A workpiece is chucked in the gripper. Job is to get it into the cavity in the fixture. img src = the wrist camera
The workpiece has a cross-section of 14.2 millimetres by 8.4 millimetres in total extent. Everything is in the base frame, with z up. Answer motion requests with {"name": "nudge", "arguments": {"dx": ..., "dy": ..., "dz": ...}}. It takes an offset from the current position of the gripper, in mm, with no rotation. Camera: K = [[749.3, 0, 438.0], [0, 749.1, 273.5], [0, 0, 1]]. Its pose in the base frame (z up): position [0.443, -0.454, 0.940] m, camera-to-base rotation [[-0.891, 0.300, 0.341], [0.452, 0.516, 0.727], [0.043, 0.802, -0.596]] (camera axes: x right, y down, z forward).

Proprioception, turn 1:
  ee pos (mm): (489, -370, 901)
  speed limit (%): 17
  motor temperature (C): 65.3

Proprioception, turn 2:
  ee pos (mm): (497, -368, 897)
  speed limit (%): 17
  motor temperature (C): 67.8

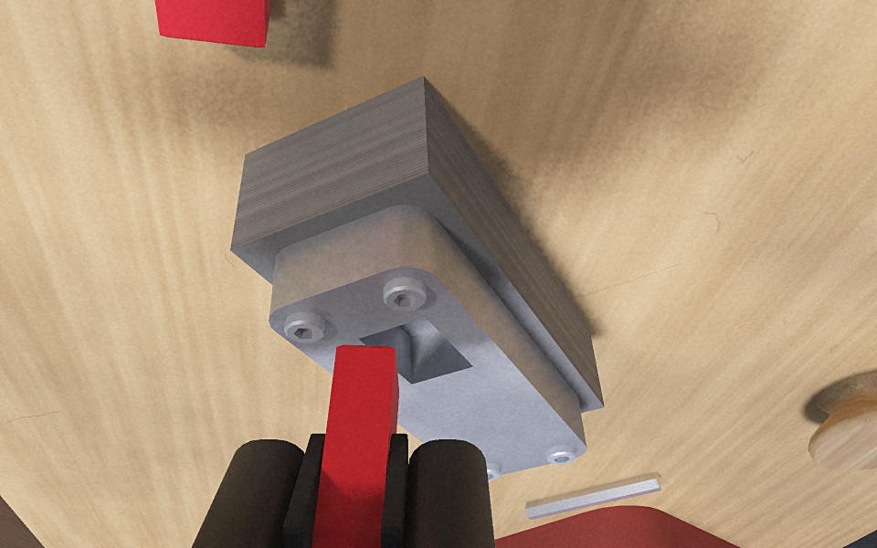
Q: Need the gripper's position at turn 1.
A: (489, -370, 901)

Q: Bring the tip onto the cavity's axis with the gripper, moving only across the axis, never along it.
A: {"name": "nudge", "arguments": {"dx": -2, "dy": 11, "dz": 0}}

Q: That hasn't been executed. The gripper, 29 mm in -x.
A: {"name": "nudge", "arguments": {"dx": -29, "dy": 0, "dz": 0}}
